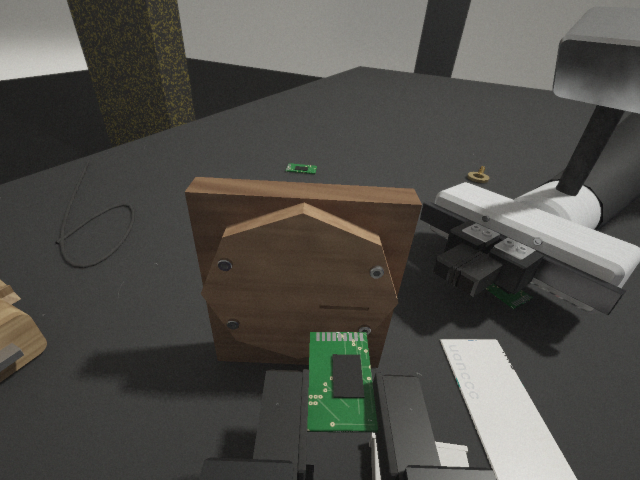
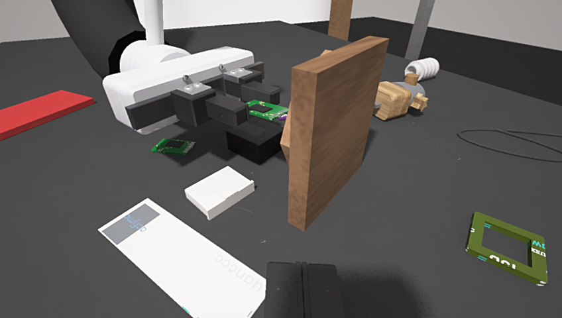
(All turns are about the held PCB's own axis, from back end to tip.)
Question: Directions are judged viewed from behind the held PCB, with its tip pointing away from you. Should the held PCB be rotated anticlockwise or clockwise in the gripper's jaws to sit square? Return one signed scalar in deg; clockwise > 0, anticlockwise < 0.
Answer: 4
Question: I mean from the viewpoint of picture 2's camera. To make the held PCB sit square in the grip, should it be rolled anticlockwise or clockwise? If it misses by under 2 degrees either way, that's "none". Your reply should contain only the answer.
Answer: anticlockwise
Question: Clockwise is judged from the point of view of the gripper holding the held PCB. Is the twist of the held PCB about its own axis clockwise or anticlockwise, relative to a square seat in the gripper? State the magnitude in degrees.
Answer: anticlockwise, 4 degrees
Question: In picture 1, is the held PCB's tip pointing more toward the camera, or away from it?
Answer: away
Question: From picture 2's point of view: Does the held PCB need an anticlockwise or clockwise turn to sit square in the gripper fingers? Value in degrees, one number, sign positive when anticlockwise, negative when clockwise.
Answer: 4
